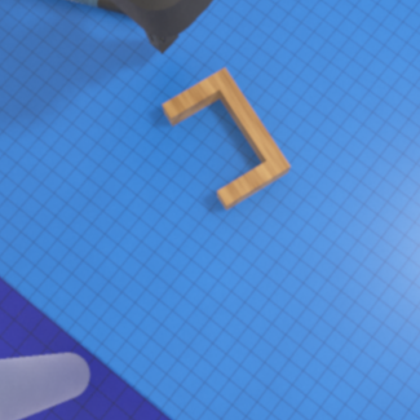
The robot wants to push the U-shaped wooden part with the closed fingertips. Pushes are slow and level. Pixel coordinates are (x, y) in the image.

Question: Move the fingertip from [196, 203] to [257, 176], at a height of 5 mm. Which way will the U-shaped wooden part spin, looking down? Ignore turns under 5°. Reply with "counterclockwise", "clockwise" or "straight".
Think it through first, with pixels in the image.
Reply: In the image, it goes mostly right.
The center of mass is at [234, 133].
The push's line passes below the center of mass.
Pushing right, below the center of mass, turns it counterclockwise.
Answer: counterclockwise
